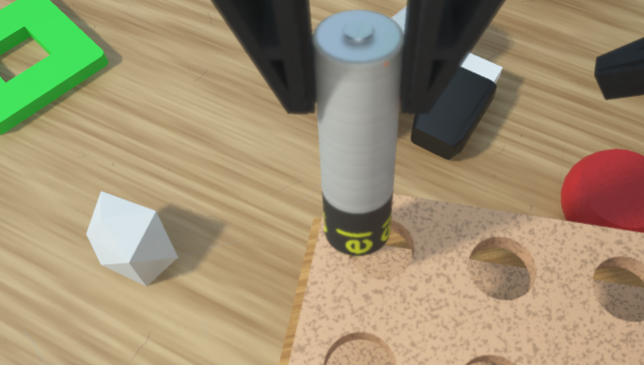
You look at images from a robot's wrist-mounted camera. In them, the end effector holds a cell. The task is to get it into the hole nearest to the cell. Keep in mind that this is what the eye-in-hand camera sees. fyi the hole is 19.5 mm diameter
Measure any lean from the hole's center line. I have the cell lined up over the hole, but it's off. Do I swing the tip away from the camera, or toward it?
Away from the camera.

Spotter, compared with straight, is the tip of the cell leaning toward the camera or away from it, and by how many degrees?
Toward the camera, 11°

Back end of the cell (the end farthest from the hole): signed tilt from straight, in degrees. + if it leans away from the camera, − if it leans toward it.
11°

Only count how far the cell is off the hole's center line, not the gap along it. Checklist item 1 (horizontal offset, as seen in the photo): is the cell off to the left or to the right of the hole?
Left
